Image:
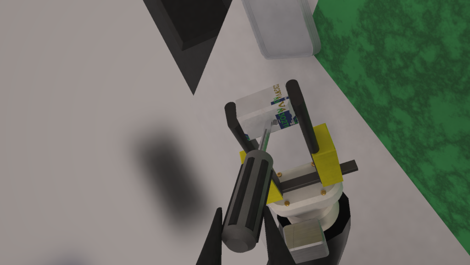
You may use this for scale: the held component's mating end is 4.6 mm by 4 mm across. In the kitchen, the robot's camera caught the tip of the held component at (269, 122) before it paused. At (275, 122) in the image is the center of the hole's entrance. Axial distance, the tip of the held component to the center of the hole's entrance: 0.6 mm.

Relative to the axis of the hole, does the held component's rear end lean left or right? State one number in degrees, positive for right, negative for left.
-14.9
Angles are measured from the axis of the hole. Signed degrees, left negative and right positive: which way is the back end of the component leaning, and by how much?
-14.9°
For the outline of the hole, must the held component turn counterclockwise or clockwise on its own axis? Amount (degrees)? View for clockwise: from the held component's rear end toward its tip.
Can't tell exactly from this view: probably between 12.0° clockwise and 28.0° counterclockwise. A closer look or another angle would help.
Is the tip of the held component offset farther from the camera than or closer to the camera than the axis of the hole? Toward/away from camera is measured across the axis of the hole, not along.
Closer
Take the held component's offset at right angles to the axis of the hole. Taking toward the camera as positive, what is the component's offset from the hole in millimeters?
1.6 mm
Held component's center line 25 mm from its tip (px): (262, 147)
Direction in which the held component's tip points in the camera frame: [0.22, -0.59, 0.77]
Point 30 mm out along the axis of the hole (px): (282, 152)
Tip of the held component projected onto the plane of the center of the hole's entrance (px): (269, 121)
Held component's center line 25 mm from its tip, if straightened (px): (274, 147)
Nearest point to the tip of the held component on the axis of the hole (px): (276, 123)
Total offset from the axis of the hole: 4.5 mm
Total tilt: 15.1°
